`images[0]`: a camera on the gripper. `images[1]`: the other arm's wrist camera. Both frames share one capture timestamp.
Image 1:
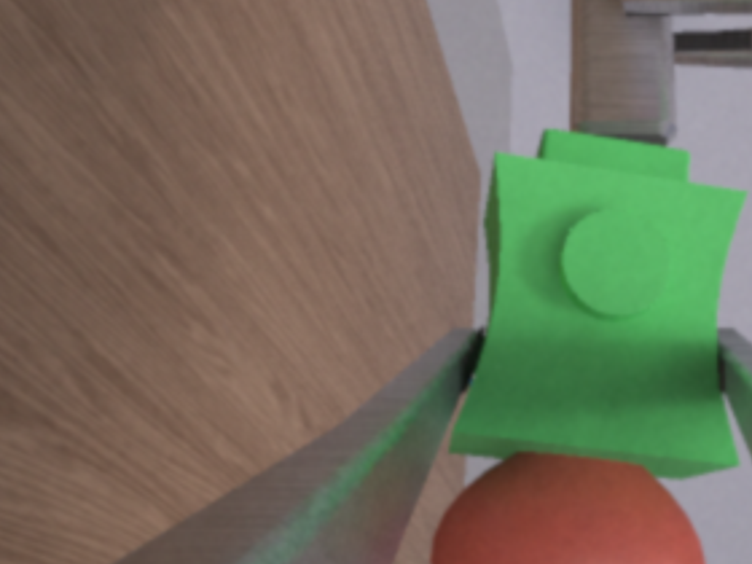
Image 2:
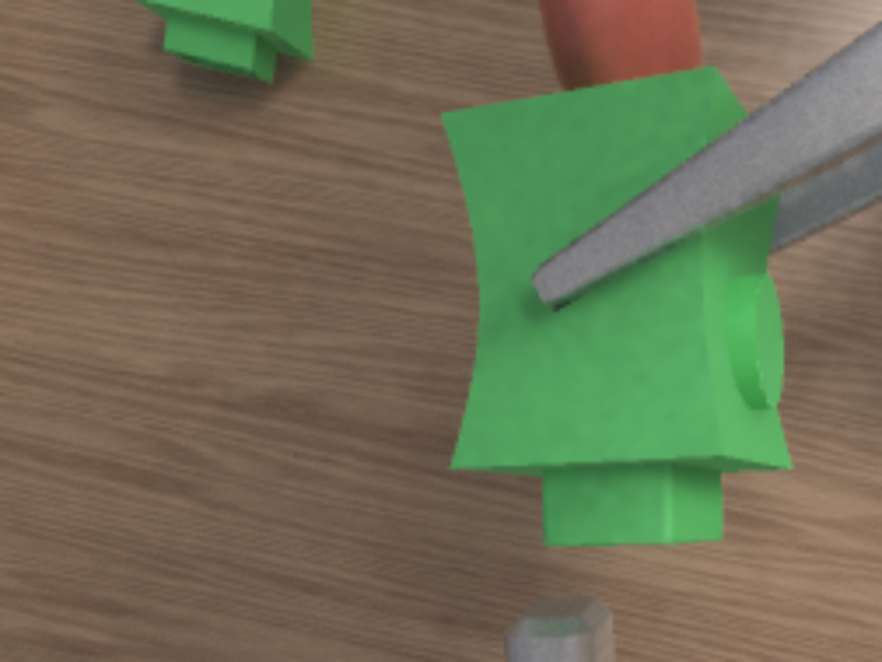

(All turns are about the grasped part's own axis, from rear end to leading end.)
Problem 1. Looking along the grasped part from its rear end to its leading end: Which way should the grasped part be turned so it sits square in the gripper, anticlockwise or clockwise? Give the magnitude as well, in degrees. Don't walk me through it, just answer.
10 degrees anticlockwise
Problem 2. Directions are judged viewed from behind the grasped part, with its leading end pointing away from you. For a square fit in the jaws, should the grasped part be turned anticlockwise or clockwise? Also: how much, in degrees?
10 degrees anticlockwise
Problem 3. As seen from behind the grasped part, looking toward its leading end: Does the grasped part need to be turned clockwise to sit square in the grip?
No
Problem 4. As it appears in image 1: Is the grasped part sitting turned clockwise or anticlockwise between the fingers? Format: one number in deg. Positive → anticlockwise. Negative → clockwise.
-10
